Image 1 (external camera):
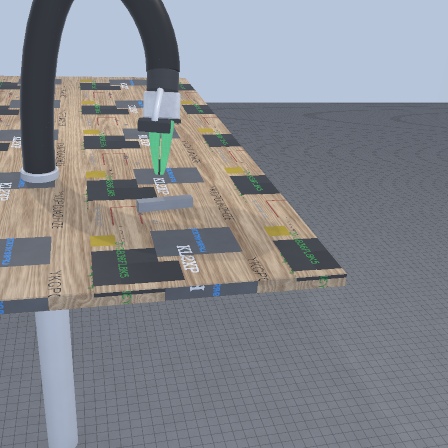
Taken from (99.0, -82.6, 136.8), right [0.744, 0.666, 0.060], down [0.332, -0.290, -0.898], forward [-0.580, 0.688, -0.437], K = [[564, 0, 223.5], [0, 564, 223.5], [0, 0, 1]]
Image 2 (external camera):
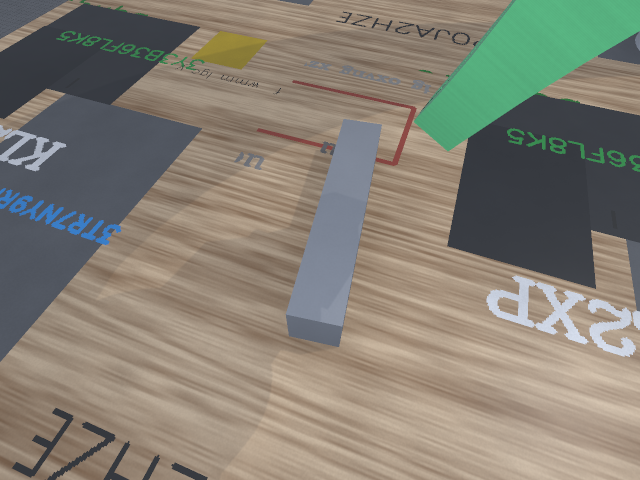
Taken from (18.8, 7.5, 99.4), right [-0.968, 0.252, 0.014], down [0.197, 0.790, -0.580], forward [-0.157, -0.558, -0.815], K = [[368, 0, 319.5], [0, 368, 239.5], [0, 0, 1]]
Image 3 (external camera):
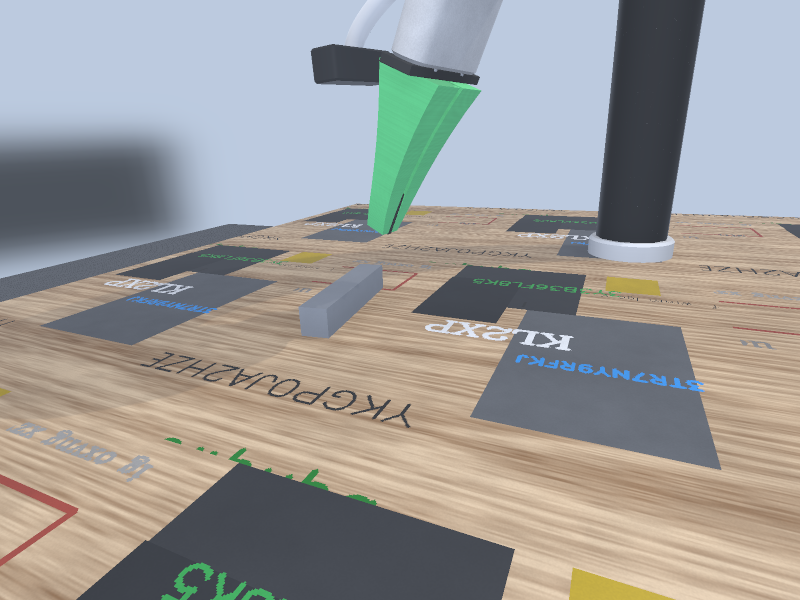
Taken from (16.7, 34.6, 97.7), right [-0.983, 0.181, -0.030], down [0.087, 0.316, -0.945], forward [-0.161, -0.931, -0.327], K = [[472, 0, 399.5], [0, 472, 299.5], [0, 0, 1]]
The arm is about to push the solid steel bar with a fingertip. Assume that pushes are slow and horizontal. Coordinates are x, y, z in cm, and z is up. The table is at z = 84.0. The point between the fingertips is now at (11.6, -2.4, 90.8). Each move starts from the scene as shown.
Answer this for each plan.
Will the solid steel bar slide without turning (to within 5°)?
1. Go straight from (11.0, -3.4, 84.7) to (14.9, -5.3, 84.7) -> No.
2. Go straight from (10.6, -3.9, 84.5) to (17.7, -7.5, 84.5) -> No.
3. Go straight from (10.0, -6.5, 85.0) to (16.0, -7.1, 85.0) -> No.
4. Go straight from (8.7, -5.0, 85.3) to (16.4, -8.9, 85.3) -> No.
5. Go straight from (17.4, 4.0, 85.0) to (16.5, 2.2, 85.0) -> Yes.
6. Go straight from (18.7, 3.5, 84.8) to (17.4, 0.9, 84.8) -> Yes.
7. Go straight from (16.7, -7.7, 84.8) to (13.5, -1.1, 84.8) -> No.
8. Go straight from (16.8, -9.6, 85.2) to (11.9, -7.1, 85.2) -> No.
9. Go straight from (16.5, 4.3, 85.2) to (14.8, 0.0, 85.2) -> Yes.
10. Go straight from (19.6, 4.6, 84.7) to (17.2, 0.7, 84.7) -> Yes.
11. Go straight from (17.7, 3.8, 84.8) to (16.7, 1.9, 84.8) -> Yes.
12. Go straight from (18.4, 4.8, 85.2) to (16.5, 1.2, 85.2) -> Yes.
